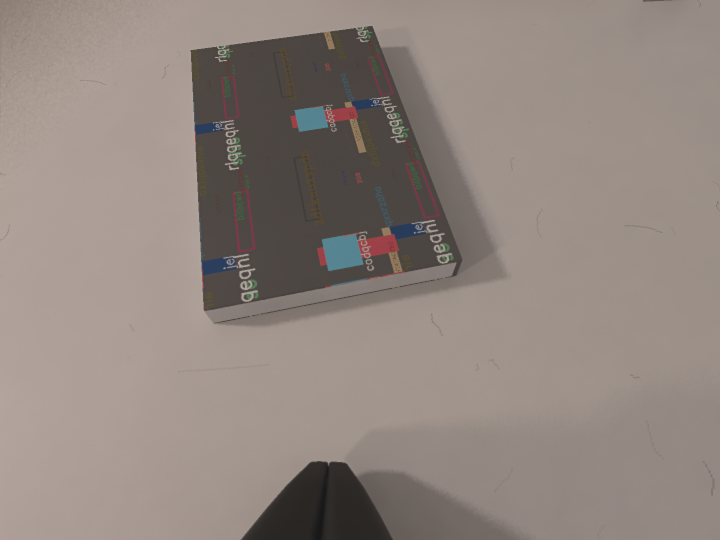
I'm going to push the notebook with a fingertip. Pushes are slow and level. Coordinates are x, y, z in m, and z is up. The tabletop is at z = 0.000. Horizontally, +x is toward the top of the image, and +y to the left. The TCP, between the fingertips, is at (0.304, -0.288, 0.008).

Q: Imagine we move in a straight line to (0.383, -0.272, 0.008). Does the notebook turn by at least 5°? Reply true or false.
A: false

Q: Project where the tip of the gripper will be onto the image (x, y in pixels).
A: (293, 244)

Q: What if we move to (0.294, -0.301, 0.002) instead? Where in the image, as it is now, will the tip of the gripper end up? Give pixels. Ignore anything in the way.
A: (369, 507)

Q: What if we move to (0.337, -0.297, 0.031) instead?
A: (357, 338)

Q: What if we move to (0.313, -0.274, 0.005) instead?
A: (283, 437)

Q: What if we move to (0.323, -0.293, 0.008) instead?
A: (346, 406)

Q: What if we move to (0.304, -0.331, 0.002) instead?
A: (466, 469)

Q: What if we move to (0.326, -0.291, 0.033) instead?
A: (335, 374)
